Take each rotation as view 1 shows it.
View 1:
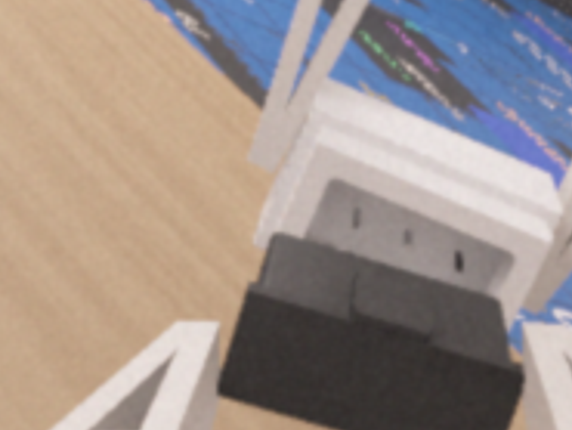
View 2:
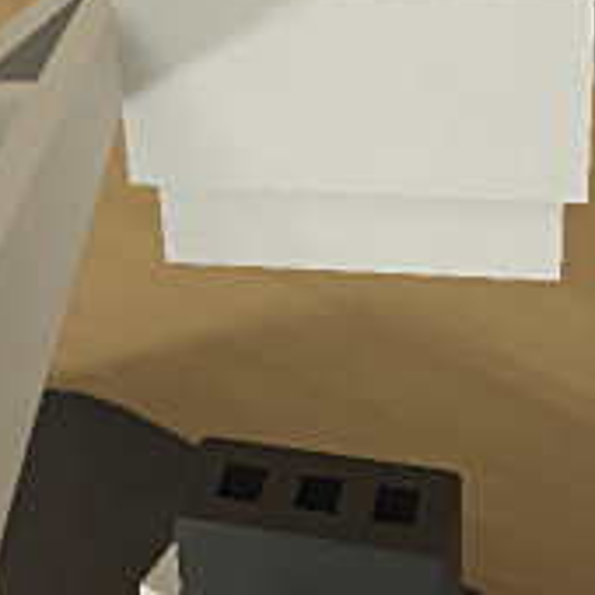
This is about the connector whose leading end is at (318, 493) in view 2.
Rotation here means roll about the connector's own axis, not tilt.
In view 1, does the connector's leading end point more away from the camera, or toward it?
away
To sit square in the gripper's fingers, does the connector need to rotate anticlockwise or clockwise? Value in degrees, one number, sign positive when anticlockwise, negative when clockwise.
+17
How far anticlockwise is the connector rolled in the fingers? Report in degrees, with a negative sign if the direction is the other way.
-17
